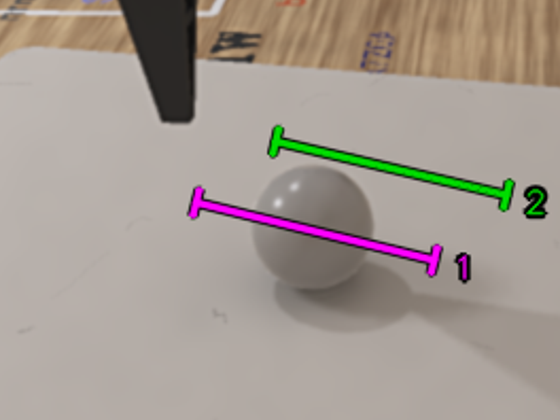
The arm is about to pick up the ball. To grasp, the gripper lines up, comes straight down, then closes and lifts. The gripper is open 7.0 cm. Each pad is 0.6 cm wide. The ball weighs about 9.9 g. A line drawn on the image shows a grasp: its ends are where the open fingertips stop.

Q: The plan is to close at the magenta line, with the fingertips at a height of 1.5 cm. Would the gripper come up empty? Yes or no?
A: No
